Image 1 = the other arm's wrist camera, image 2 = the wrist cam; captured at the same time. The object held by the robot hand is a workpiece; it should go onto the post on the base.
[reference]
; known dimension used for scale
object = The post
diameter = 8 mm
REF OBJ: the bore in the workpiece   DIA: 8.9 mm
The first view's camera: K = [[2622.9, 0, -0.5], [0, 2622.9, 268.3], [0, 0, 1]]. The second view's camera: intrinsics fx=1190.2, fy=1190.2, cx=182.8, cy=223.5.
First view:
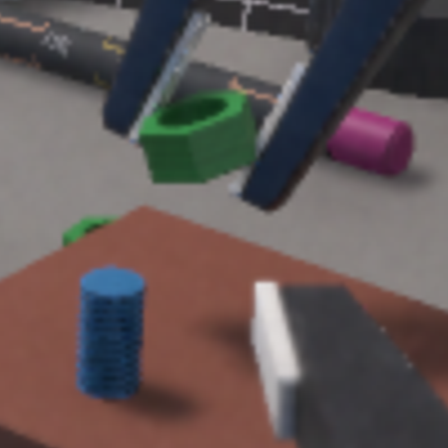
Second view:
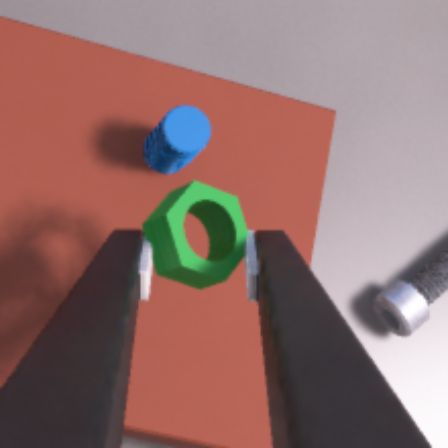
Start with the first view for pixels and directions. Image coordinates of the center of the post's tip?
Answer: (113, 280)

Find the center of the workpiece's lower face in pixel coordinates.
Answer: (206, 163)

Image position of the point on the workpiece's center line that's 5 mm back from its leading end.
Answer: (196, 126)

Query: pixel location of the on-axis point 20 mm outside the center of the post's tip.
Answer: (120, 125)

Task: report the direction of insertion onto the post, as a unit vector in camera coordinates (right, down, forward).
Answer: [-0.02, 0.90, 0.44]

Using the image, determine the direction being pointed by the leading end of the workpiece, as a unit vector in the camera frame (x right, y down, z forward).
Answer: [0.28, 0.90, 0.34]

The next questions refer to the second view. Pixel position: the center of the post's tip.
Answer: (187, 128)

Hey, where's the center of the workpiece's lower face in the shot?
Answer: (183, 241)

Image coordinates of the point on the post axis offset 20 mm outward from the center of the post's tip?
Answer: (224, 89)

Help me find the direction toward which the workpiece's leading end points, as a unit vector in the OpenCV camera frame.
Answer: [-0.55, 0.23, 0.81]

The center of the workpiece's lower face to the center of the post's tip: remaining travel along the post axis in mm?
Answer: 8.5 mm

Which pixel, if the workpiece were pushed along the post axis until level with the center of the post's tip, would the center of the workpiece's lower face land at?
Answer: (169, 251)

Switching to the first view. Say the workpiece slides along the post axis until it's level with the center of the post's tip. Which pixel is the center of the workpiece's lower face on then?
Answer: (202, 226)

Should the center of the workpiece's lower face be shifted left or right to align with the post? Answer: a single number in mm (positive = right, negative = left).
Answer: -10.4

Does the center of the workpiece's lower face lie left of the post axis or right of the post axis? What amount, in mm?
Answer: Right, 10.4 mm

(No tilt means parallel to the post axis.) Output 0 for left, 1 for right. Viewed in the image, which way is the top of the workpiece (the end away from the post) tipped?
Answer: 0

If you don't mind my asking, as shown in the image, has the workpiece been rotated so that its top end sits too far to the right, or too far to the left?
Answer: Its top end sits 18° too far to the left.

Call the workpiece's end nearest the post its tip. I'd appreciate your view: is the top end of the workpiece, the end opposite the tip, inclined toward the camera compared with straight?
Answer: No

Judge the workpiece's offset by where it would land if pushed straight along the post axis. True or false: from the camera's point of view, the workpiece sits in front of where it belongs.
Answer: False

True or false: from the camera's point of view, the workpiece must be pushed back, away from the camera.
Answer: False
